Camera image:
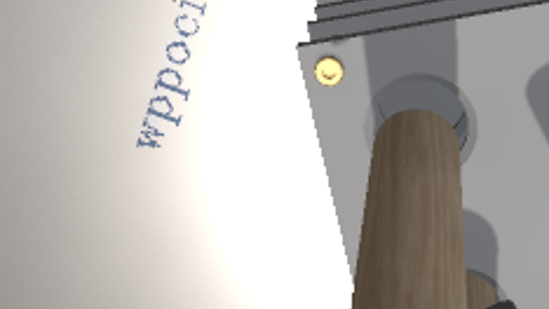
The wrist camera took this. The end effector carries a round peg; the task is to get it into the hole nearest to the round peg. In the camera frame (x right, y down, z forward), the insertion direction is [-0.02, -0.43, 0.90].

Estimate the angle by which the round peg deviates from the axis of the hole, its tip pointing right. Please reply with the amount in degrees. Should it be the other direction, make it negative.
0
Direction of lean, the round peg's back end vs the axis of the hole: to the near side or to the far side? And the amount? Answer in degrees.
2° to the far side
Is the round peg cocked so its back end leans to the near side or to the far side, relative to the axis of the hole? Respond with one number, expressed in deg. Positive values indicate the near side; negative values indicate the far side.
-2
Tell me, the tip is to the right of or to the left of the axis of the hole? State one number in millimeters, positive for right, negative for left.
-0.7
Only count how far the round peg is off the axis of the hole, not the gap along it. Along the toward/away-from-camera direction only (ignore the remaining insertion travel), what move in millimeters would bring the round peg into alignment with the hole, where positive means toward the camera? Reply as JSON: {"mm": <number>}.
{"mm": 1.3}
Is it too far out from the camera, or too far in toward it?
Too far out from the camera, 1.3 mm.
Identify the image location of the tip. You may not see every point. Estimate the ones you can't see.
(416, 146)
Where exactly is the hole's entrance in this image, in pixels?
(421, 129)
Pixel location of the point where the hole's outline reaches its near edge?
(423, 82)
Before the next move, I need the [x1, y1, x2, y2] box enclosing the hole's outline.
[373, 82, 468, 174]
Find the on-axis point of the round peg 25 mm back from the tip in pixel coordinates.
(414, 197)
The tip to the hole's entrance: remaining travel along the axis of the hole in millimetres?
7.0 mm
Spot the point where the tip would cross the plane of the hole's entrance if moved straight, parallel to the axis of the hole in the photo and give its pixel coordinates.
(417, 135)
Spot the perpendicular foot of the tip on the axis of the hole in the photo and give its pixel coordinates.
(420, 140)
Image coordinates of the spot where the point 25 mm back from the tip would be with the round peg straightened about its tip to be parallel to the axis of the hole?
(413, 192)
